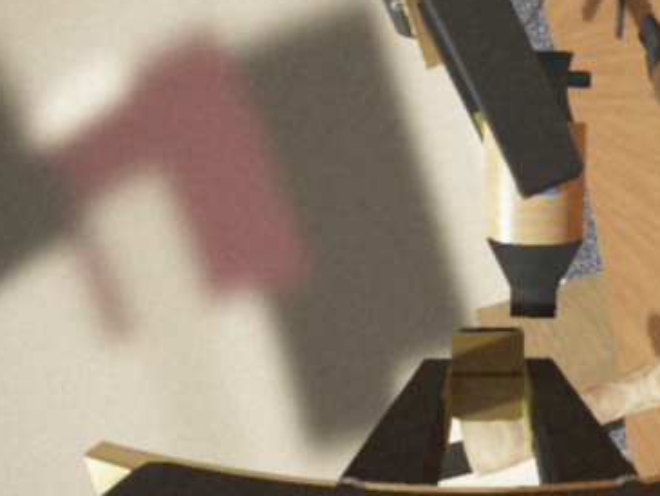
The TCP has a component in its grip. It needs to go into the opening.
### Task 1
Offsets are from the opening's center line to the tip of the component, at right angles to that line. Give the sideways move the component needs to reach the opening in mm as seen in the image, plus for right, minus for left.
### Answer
-12 mm

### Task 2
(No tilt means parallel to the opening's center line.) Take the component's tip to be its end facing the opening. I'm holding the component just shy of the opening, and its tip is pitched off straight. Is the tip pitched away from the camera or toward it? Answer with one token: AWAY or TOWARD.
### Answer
AWAY
